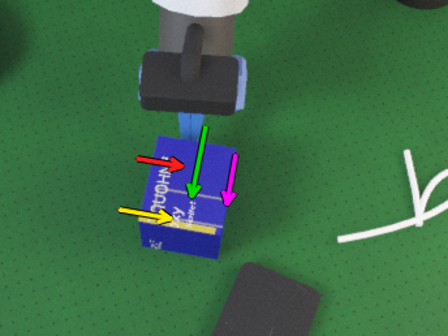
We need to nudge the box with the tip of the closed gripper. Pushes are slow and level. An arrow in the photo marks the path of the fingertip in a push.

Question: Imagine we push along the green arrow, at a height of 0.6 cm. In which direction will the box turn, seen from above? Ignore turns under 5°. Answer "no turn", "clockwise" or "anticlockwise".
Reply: no turn

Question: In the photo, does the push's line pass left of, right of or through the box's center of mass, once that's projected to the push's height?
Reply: Through it

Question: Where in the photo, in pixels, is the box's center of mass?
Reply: (188, 198)

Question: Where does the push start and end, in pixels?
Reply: From (205, 127) to (191, 196)
